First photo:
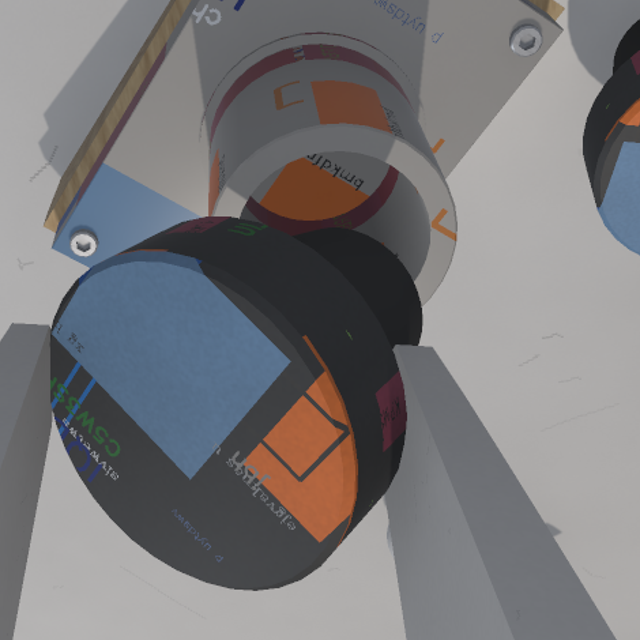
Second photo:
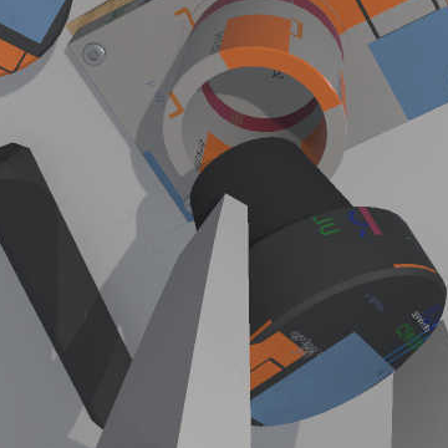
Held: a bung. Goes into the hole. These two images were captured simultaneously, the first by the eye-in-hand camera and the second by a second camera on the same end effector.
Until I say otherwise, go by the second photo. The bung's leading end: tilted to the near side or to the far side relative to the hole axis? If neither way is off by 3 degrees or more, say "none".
Near side

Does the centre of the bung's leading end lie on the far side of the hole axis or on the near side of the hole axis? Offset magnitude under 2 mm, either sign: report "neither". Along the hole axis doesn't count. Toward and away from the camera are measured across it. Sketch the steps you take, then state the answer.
The second photo: leading end at (247,180), hole at (254,133)
The first photo: leading end at (345,306), hole at (332,242)
Let g be the gap along the axis, d the offset away from the second photo's camera, and s the offset to the right in the second photo
s ≈ 0.1 mm
In the second photo it looks 10.1 mm out along the axis: 0.46 g + 0.89 d = 10.1
In the first photo it looks 10.2 mm out along the axis: 0.47 g - 0.87 d + 0.12 s = 10.2
Solving: g = 21.8 mm, d = 0.1 mm
Final answer: neither

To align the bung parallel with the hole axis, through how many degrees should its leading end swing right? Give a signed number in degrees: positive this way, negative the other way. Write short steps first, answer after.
Leading end at (247,180)
30 mm back along its center line: (307,294)
If it were straight, that would be at (235,263)
The difference has a component of 77.7 px right
At about 5.34 px/mm, that's 77.7 / 5.34 = 14.6 mm
Its rear end leans asin(14.6 / 30) = 29° that way, so its leading end points left
Final answer: +29
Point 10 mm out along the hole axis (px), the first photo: (338,270)
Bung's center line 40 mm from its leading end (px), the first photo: (199,418)
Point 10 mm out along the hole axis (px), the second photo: (251,153)
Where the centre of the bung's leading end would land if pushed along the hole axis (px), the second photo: (254,133)
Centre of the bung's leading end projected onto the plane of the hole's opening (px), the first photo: (331,241)

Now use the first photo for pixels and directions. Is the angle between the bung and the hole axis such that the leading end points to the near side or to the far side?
Far side

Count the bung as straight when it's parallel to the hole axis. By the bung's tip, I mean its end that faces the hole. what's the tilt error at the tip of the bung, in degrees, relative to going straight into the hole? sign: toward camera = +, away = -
-15°

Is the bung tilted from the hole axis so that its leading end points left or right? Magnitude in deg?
Right, 31 degrees

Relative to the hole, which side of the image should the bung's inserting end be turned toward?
Left
